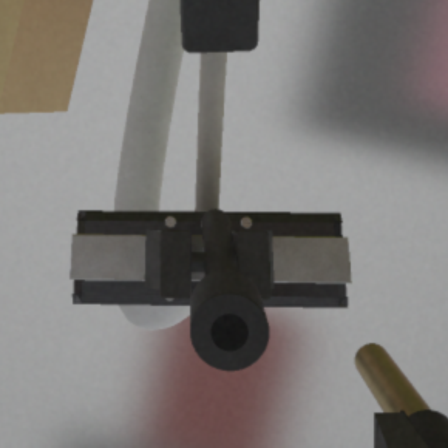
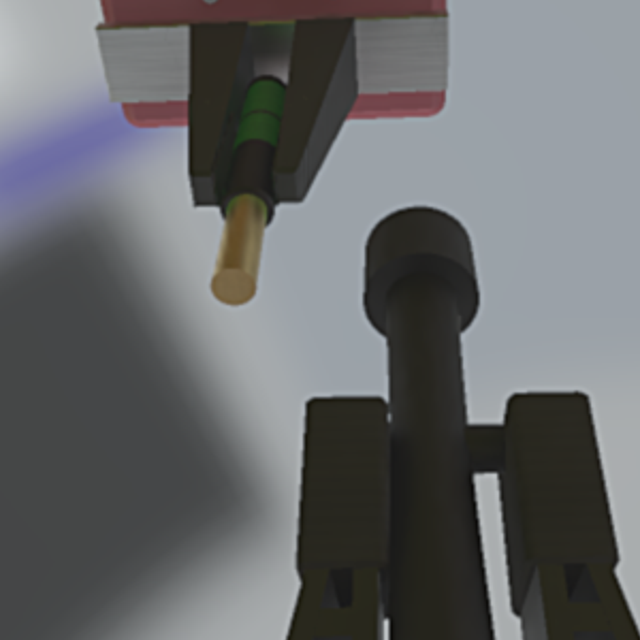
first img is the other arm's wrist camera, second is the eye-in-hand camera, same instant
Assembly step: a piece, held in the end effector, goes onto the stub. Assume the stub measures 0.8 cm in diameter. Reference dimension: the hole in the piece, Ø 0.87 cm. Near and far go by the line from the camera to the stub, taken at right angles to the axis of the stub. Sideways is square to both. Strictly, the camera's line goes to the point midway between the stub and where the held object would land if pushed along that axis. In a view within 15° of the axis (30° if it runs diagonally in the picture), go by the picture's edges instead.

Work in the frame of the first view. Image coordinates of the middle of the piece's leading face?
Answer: (229, 332)
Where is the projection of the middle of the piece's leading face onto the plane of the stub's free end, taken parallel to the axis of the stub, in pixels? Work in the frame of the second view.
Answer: (417, 247)
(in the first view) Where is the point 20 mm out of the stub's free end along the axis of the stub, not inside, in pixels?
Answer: (343, 319)
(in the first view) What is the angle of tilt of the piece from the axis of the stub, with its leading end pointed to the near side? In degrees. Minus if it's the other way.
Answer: 1
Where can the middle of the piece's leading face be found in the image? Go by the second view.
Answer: (418, 251)
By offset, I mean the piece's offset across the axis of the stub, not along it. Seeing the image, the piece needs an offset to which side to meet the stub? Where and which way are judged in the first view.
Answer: The right
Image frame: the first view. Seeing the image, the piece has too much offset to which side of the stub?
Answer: The left
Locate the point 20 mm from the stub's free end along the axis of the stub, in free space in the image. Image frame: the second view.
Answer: (219, 363)
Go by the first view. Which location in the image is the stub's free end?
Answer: (371, 360)
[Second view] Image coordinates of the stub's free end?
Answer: (233, 287)
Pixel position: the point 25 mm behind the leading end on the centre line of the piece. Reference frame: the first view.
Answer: (224, 288)
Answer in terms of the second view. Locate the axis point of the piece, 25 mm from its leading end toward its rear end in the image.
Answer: (424, 346)
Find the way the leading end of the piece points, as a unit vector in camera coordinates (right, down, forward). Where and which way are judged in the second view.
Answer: [0.00, -0.51, 0.86]
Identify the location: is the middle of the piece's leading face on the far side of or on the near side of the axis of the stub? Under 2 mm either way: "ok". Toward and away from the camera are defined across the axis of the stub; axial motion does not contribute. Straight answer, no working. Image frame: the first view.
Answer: Near side
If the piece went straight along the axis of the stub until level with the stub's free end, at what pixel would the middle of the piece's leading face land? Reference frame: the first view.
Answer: (230, 335)
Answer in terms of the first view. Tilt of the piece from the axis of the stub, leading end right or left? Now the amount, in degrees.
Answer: Left, 3°
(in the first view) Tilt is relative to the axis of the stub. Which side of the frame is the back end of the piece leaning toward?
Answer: Right
